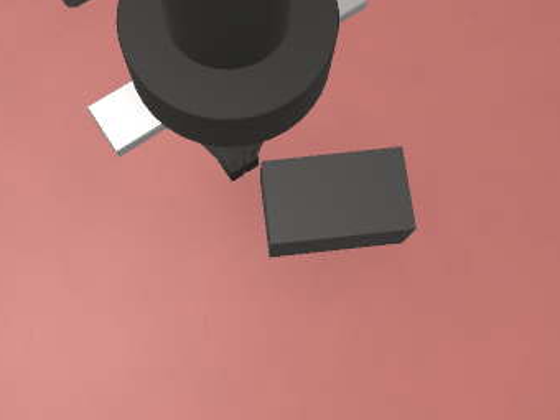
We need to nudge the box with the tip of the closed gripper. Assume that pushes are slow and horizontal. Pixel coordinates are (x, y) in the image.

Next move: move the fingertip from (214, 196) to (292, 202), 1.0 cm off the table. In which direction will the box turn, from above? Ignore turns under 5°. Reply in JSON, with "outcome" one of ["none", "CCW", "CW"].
{"outcome": "none"}
